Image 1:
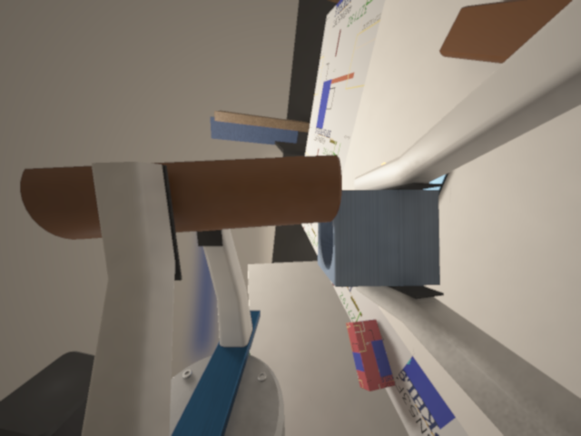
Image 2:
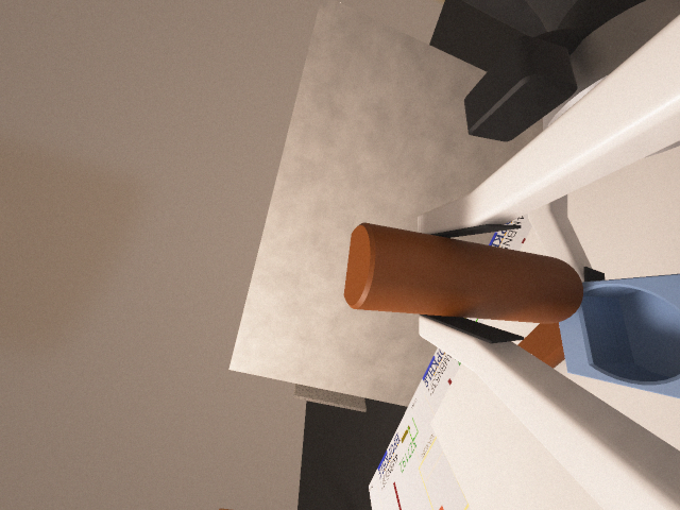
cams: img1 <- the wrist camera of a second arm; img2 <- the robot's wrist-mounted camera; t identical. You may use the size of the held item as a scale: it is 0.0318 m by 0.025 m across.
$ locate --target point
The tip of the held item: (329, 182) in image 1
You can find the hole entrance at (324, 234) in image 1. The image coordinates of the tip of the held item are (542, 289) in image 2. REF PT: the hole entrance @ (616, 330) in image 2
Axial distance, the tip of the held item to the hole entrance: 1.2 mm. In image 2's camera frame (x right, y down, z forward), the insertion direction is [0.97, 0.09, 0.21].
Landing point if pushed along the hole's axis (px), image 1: (332, 182)
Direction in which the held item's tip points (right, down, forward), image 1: [1.00, -0.07, 0.07]
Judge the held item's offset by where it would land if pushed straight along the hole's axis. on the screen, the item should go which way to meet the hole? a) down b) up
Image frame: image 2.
a
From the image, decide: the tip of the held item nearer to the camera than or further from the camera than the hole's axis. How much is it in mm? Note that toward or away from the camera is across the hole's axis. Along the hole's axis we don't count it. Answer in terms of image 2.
Further, 23.3 mm
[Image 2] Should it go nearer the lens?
Yes
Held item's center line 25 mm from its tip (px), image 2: (502, 284)
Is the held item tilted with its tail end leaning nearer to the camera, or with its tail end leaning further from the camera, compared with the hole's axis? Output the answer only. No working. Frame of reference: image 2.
Nearer
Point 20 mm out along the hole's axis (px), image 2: (576, 329)
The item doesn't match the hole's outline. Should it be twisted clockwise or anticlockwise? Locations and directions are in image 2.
anticlockwise
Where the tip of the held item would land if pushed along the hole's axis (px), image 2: (544, 289)
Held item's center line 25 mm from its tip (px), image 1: (267, 185)
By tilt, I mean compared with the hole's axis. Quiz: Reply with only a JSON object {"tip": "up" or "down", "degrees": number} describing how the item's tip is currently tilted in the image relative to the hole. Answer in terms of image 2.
{"tip": "down", "degrees": 2}
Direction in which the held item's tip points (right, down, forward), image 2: [0.96, 0.13, 0.26]
